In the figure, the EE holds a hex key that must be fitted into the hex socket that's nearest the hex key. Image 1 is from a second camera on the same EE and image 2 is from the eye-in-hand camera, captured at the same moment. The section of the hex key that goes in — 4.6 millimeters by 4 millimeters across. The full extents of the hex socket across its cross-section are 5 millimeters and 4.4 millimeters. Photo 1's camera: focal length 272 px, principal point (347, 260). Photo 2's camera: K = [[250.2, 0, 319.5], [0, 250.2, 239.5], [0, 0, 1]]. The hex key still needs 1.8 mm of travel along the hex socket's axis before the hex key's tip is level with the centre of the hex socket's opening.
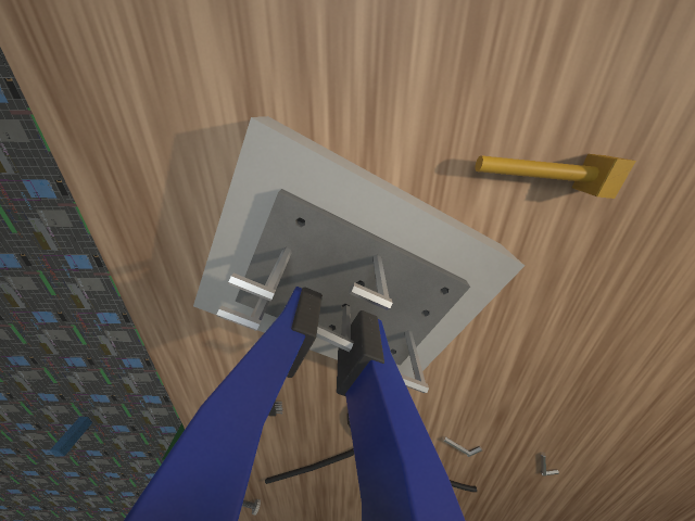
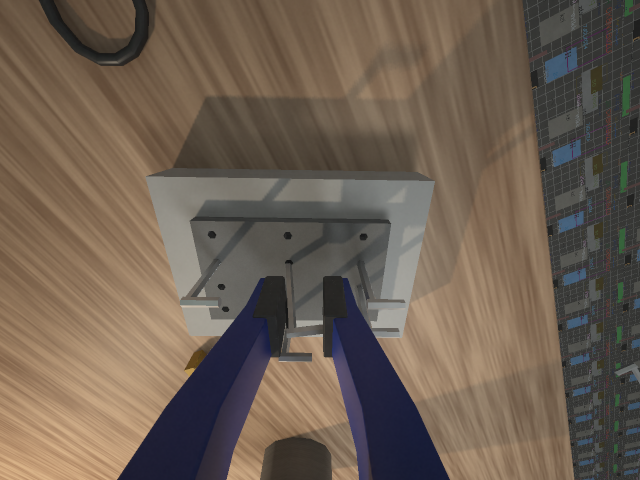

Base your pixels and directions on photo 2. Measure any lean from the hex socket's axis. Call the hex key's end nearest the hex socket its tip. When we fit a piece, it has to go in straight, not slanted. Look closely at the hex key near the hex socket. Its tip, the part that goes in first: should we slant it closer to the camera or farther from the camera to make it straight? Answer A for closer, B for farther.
B

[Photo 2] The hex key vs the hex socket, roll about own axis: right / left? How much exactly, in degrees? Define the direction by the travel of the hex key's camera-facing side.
Can't tell exactly from this view: somewhere between 9.0 deg left and 25.0 deg right. I'd look again from closer, or from another side.

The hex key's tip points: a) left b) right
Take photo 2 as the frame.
a

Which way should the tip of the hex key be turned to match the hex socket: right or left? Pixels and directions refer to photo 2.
Right

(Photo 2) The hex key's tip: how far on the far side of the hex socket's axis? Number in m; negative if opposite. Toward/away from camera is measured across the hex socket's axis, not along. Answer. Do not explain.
0.0005
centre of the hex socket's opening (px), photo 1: (345, 307)
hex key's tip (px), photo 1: (346, 308)
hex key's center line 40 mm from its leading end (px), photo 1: (345, 343)
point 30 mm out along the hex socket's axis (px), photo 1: (344, 348)
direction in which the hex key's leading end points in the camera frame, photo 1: [0.00, -0.17, 0.99]
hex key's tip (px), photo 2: (287, 265)
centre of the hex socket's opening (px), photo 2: (289, 263)
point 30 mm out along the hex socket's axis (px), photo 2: (281, 295)
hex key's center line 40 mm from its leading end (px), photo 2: (291, 331)
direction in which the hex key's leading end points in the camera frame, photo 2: [-0.14, -0.67, 0.73]
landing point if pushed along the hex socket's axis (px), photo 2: (288, 263)
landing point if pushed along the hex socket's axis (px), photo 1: (346, 306)

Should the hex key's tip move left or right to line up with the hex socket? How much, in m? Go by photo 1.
left, 0.0007 m

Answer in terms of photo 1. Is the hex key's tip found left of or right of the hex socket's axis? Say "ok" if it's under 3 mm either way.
ok
